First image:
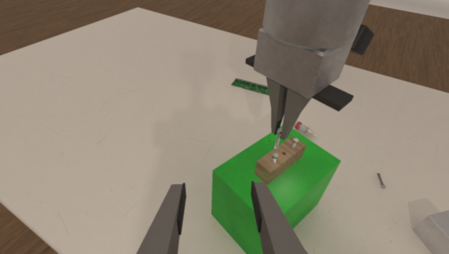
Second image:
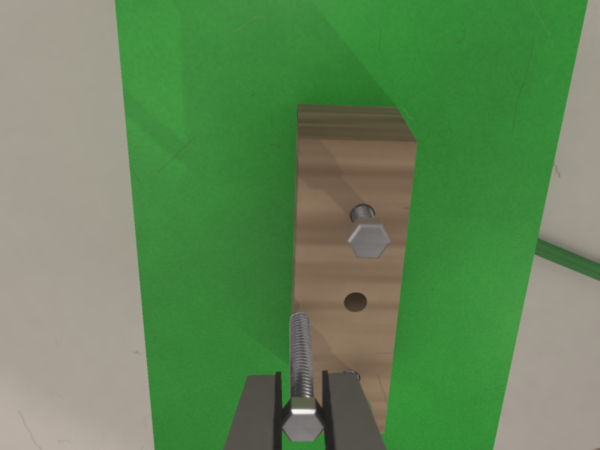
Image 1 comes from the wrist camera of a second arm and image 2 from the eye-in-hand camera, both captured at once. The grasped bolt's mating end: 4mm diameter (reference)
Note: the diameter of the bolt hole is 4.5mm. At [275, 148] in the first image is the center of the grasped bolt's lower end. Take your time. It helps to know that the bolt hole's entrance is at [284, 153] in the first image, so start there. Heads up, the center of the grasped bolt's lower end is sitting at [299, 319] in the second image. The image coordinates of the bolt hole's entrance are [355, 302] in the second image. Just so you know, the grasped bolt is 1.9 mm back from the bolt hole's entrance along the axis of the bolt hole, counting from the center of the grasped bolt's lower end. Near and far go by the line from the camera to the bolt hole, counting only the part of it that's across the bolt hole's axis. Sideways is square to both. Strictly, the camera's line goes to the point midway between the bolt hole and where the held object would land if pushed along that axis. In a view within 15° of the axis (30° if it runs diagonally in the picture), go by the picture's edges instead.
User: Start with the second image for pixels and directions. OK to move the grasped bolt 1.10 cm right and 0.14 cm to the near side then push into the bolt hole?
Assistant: Yes. It's already straight, so go ahead.
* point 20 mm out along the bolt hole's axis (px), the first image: [287, 141]
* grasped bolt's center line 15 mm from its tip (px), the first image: [277, 138]
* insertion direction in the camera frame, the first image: [-0.04, 0.75, 0.66]
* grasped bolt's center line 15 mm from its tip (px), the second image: [301, 369]
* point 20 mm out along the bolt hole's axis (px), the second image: [367, 367]
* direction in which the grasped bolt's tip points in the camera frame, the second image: [-0.03, -0.43, 0.90]
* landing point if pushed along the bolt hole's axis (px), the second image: [299, 314]
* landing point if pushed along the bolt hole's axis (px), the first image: [275, 149]
